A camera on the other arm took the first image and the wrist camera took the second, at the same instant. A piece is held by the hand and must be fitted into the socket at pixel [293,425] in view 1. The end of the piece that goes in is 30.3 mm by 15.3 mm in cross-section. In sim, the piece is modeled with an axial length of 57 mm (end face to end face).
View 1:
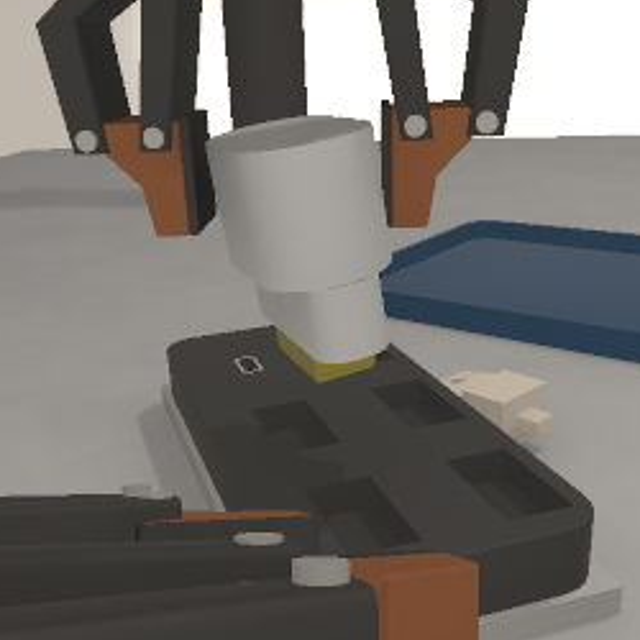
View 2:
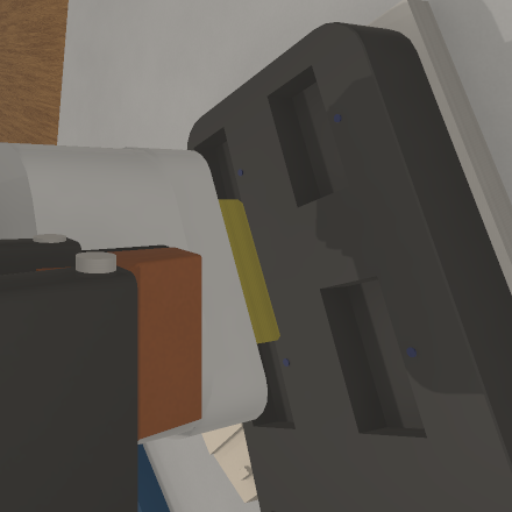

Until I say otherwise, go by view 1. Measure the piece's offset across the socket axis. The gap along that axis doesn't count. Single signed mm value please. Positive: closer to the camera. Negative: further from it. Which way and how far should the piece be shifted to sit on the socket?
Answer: -18.7
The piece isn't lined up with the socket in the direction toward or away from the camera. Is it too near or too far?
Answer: Too near
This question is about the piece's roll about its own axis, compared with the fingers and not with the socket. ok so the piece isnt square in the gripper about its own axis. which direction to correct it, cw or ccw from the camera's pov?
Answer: cw
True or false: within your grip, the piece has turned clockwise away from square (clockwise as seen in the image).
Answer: False
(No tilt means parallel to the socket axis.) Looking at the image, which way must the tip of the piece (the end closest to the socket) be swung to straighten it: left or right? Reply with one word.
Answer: left
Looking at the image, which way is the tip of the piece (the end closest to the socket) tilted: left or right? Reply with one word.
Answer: right
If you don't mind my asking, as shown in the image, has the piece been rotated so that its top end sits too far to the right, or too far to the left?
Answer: Its top end sits 7° too far to the left.
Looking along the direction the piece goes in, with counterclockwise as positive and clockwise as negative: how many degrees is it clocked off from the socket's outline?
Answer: 2°
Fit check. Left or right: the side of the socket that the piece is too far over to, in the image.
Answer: Right
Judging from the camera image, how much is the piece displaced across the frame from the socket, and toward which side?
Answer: 9.7 mm toward the right
